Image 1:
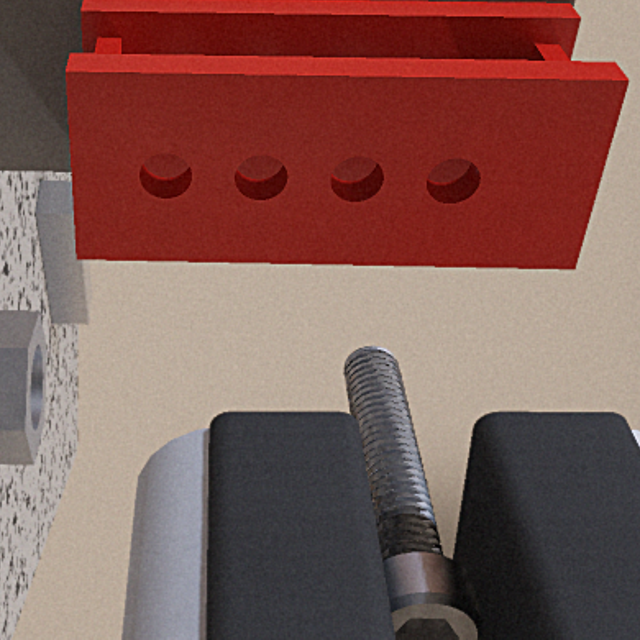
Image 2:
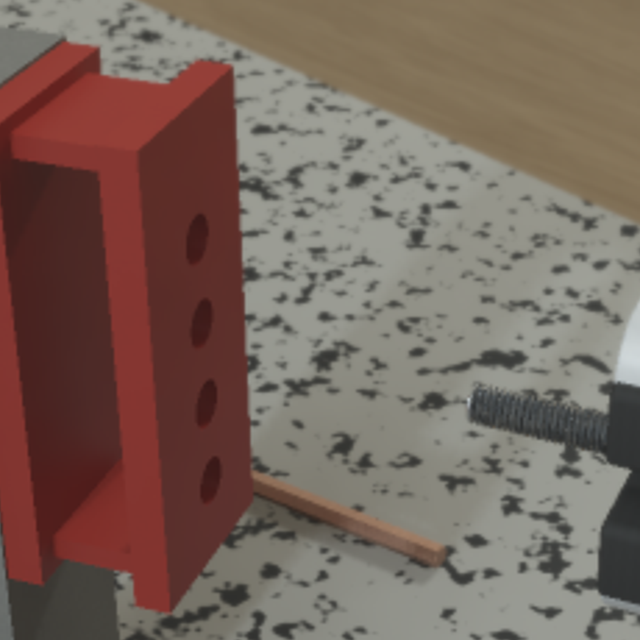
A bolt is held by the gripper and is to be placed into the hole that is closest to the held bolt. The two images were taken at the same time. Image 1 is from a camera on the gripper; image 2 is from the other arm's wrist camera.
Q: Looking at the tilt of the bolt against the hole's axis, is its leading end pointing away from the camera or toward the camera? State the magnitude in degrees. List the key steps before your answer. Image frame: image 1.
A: If it were straight, the bolt would be seen about 42° from end-on
It's seen about 39° from end-on
Its rear end leans 42 - 39 = 3° toward the camera, so its leading end points away from the camera
Answer: away, 3°

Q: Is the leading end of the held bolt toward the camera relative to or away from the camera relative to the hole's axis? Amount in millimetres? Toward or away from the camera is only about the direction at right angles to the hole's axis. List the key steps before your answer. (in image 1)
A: Image 1: leading end at (370,366), hole at (357,179)
Image 2: leading end at (473,402), hole at (201,323)
Let g be the gap along the axis, d the offset away from image 1's camera, and s the offset to the right in image 1
s ≈ -2.7 mm
In image 1 it looks 16.5 mm out along the axis: 0.53 g + 0.85 d + 0.02 s = 16.5
In image 2 it looks 32.0 mm out along the axis: 0.92 g + 0.25 d - 0.29 s = 32.0
Solving: g = 34.5 mm, d = -2.0 mm
Answer: toward, 2.0 mm

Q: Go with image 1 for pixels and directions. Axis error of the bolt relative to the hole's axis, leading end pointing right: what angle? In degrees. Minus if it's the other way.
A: 0
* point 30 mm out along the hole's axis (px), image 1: (396,346)
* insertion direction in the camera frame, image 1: [0.03, -0.57, 0.82]
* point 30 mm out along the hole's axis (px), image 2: (440,366)
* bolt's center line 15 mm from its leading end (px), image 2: (598,431)
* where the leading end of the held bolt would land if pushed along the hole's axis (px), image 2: (198,352)
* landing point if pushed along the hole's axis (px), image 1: (331,169)

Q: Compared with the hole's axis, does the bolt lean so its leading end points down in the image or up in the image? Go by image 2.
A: up

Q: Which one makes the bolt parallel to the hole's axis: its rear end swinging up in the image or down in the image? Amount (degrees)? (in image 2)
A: up, 3°
